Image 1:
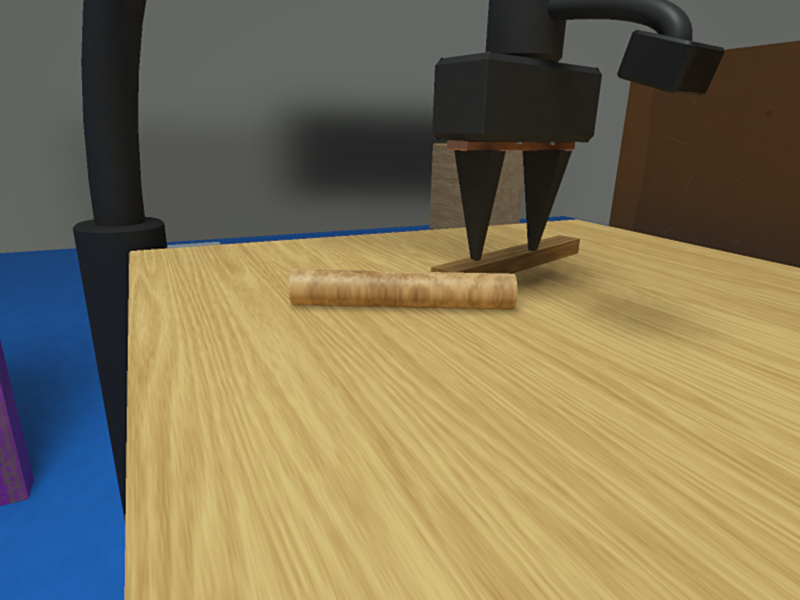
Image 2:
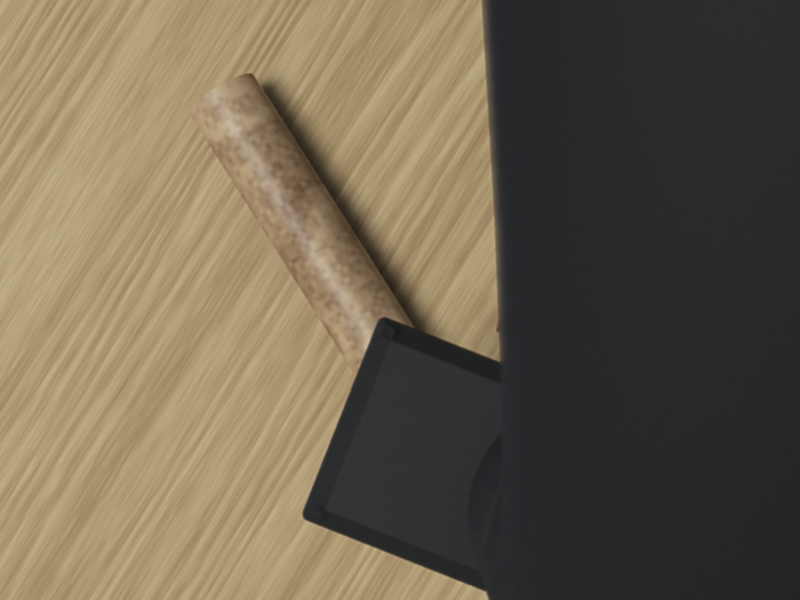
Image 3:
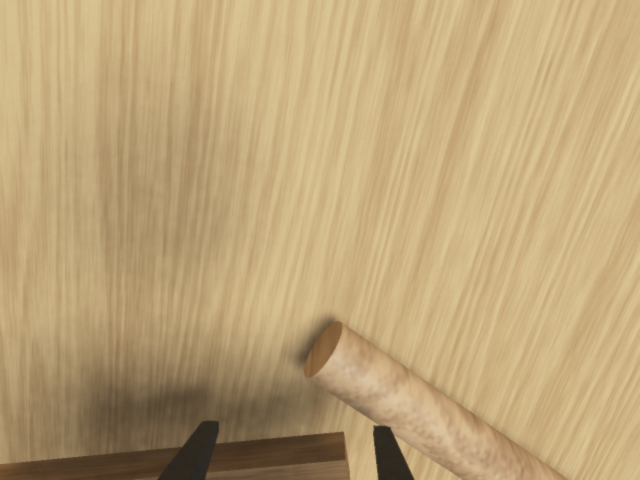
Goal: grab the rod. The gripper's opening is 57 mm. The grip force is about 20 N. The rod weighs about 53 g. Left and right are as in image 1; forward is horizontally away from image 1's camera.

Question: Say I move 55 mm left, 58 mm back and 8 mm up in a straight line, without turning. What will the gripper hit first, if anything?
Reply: Nothing
